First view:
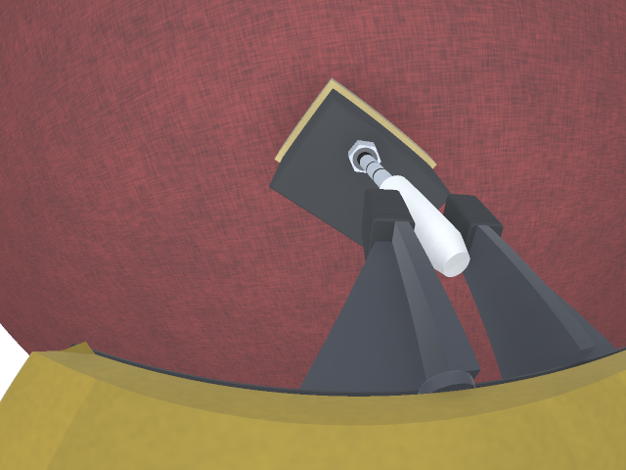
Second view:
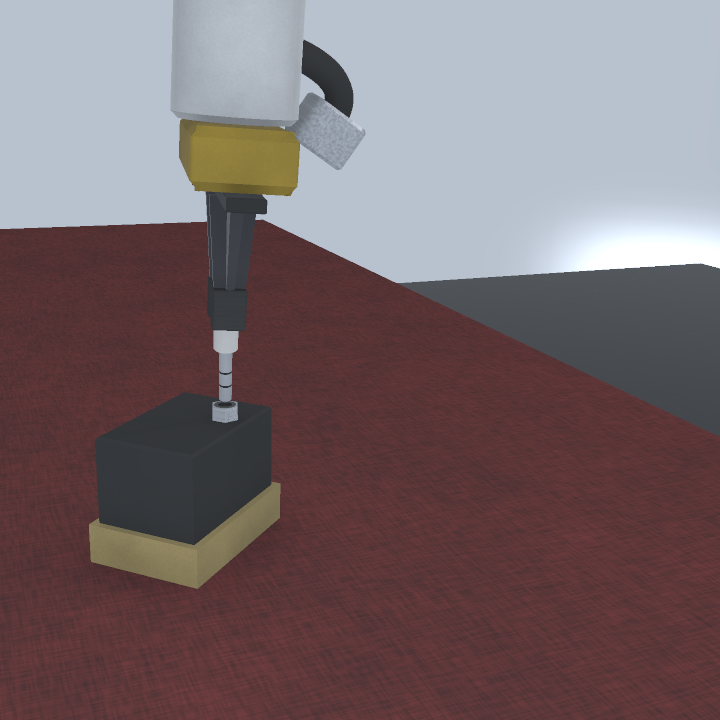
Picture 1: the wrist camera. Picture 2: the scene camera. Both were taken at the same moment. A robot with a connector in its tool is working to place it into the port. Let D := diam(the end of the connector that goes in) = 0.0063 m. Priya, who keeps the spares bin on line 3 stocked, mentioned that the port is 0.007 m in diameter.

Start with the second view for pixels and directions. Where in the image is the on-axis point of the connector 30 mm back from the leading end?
[225, 347]
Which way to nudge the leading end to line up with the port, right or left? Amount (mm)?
0 mm
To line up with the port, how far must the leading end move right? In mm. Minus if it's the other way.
0
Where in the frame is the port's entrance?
[225, 404]
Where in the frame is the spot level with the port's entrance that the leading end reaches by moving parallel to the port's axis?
[225, 404]
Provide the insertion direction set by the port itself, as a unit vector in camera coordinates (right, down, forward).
[-0.03, 0.96, 0.29]
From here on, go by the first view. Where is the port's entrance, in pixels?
[365, 159]
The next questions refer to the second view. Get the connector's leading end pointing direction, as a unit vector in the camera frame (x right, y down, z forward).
[-0.08, 0.87, 0.50]
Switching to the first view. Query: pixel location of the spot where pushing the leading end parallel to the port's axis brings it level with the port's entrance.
[365, 159]
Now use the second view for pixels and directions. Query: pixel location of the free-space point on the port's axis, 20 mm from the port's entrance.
[224, 366]
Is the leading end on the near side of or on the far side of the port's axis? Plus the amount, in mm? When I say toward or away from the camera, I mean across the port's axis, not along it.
0 mm
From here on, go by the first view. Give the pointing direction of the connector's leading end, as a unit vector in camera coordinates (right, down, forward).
[-0.17, -0.56, 0.81]
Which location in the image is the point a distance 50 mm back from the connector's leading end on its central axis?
[421, 221]
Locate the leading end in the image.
[366, 161]
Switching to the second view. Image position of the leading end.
[225, 399]
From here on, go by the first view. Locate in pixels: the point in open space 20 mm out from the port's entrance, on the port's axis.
[370, 177]
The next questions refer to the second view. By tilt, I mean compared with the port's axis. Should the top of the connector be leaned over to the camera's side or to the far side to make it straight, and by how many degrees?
To the far side, 13 degrees.
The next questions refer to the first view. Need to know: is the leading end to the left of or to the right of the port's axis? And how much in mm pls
0 mm
